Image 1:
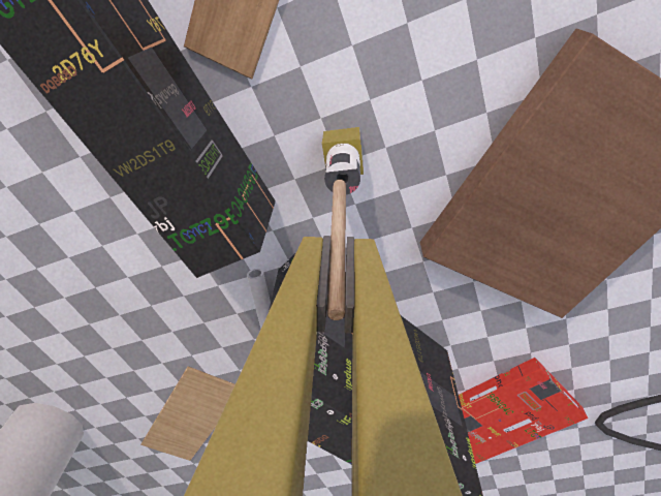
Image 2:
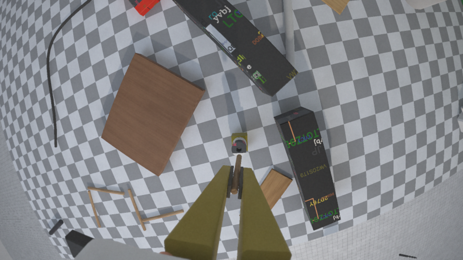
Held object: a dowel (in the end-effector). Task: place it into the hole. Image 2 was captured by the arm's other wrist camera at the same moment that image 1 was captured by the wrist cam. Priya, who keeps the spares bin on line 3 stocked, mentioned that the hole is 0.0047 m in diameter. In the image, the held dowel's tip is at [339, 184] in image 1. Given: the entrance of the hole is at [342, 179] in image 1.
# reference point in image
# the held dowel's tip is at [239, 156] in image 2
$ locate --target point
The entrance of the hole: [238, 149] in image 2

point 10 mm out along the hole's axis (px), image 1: [342, 190]
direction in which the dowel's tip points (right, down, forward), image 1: [0.02, -0.58, 0.81]
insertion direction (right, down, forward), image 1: [0.03, -0.57, 0.82]
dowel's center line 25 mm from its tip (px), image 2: [237, 166]
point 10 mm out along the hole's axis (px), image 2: [238, 152]
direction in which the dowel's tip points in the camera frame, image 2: [0.08, -0.19, 0.98]
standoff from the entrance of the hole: 11.2 mm
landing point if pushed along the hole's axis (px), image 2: [239, 152]
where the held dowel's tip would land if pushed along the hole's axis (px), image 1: [340, 171]
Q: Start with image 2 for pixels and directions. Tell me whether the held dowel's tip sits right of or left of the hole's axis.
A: right
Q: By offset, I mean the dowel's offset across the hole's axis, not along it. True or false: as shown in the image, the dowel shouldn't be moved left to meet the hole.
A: False
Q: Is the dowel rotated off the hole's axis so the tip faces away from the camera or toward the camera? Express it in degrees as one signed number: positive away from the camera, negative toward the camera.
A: 1
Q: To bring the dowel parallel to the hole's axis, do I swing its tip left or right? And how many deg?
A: 0°
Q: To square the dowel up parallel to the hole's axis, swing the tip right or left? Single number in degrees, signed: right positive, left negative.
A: 0
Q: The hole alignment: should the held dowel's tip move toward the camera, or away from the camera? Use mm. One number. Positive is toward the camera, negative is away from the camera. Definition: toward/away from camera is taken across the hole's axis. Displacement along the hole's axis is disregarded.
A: 3.0
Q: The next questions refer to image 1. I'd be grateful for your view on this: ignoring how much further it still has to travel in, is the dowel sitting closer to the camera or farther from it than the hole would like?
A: closer
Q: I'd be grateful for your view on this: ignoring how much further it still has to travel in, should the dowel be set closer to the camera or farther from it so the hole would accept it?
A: farther
